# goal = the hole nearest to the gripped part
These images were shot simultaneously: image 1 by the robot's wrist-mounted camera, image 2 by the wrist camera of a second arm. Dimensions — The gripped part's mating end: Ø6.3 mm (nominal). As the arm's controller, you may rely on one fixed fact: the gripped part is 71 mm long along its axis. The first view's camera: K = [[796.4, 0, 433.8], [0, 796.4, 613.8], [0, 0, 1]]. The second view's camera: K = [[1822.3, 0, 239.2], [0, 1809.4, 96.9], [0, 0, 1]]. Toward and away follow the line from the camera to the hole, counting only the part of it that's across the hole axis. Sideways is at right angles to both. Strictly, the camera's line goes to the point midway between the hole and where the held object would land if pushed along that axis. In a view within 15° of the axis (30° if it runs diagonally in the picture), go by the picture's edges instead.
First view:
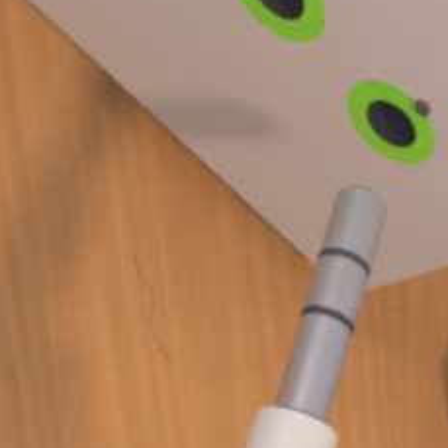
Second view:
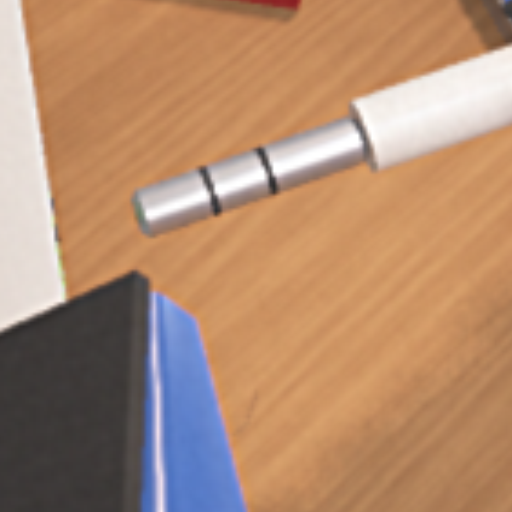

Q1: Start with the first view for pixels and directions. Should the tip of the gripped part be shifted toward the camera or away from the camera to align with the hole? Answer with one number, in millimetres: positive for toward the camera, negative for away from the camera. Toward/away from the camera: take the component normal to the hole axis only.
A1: 0.4
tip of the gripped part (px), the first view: (363, 198)
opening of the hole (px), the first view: (391, 124)
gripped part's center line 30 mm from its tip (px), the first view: (297, 427)
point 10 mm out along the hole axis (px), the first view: (356, 189)
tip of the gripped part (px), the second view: (136, 216)
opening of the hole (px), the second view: (56, 237)
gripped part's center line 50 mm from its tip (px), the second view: (509, 86)
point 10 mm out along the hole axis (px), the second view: (137, 225)
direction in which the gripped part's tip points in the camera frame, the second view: [-0.94, 0.32, -0.13]
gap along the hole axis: 10.1 mm
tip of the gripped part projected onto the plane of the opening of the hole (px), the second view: (55, 229)
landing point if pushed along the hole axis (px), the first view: (398, 132)
